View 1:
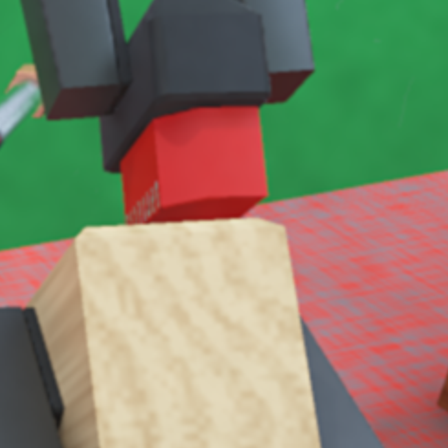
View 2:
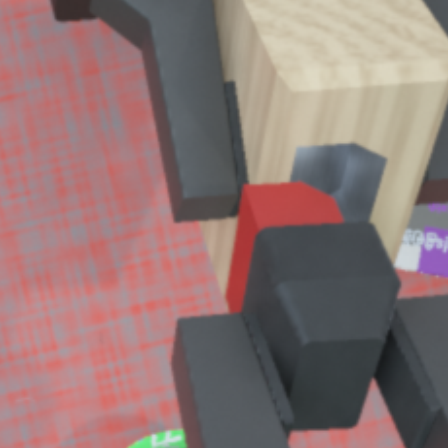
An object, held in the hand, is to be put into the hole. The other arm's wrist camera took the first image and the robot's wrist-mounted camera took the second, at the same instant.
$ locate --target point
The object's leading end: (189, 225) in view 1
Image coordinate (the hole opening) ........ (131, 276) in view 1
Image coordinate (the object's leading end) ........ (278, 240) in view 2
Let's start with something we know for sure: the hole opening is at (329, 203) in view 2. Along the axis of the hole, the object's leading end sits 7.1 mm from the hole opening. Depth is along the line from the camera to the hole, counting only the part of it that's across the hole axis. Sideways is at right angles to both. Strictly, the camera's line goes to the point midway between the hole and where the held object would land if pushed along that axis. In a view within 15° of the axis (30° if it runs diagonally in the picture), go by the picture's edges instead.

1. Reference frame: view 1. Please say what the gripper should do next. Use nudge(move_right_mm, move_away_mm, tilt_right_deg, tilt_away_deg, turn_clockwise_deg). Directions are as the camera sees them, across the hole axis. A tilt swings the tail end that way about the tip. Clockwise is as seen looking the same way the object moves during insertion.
nudge(-8.4, -3.9, -2, 1, 0)
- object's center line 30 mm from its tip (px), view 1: (170, 28)
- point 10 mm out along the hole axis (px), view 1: (122, 208)
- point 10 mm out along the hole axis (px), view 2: (349, 245)
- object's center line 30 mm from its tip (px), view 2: (329, 384)
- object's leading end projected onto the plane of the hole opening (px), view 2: (266, 210)
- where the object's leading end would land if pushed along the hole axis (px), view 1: (196, 273)
